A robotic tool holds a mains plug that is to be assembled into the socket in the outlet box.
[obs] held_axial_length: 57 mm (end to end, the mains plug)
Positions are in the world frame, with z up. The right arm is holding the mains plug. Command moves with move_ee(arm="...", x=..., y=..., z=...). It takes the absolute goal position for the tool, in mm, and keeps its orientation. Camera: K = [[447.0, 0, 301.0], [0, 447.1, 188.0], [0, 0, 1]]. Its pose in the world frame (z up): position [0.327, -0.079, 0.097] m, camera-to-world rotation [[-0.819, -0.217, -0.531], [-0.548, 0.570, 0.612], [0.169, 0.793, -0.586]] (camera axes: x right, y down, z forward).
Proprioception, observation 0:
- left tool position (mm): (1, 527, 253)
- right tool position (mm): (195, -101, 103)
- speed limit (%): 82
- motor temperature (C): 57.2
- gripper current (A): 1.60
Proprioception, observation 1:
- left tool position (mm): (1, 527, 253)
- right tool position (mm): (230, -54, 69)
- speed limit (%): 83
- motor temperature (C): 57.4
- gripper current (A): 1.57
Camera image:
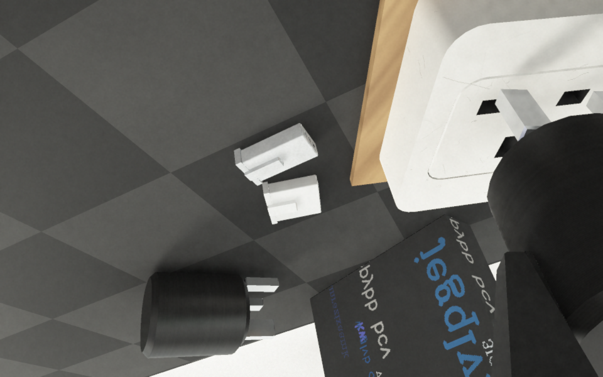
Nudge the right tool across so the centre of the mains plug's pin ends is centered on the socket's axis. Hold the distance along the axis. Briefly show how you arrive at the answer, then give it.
Now at (230, -54, 69)
Move by (-3, 5, 0)
x: 230 - 3 = 227
y: -54 + 5 = -49
z: 69 + 0 = 69
=> move_ee(arm="right", x=227, y=-49, z=69)

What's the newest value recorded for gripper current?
1.57 A
